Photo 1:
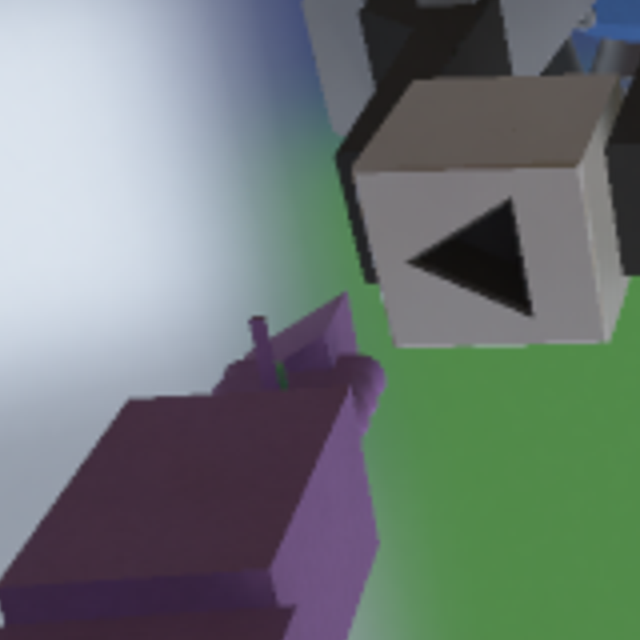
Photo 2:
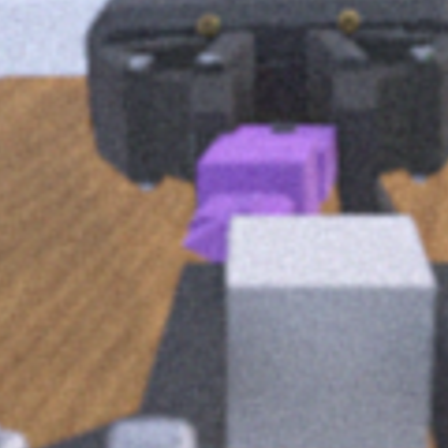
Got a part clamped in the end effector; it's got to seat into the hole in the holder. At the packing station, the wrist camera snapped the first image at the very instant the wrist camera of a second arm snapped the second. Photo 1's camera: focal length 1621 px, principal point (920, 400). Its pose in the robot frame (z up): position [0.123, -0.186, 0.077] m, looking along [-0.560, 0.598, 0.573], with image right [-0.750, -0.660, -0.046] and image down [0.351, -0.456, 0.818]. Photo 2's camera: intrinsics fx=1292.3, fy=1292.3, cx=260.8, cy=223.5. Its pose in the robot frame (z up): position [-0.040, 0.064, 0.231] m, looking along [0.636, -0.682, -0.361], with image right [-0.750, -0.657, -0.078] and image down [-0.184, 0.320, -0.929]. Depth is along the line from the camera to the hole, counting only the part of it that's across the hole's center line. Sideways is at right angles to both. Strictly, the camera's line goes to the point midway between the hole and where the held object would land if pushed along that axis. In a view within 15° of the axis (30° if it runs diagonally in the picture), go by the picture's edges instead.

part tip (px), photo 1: (322, 346)
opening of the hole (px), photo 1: (483, 260)
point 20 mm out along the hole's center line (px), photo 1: (433, 362)
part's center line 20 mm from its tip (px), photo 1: (271, 445)
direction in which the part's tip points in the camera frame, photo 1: [-0.12, -0.44, 0.89]
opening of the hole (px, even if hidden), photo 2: (319, 291)
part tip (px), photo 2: (228, 245)
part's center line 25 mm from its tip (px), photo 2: (251, 208)
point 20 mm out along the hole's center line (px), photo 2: (313, 240)
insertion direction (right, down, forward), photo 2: [0.00, 0.32, -0.95]
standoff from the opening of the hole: 14.5 mm
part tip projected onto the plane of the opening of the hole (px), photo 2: (225, 282)
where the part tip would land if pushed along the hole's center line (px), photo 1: (366, 273)
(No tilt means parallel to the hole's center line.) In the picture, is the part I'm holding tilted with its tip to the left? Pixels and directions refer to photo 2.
Yes
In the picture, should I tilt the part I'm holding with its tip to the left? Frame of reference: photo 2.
No
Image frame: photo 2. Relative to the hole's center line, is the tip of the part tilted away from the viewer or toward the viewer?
toward
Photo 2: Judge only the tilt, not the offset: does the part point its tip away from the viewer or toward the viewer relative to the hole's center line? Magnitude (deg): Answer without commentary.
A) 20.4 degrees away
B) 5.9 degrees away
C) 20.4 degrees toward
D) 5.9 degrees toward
D
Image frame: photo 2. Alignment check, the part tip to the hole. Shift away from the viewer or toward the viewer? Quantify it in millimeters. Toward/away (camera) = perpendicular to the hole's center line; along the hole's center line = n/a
1.5 mm away
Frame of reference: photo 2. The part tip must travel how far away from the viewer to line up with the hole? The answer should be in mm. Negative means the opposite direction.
1.5
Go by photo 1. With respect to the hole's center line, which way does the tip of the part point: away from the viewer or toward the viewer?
away
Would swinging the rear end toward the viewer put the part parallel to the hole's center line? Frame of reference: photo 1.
no
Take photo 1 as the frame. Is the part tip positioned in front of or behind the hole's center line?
behind
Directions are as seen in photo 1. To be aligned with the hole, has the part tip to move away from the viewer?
no
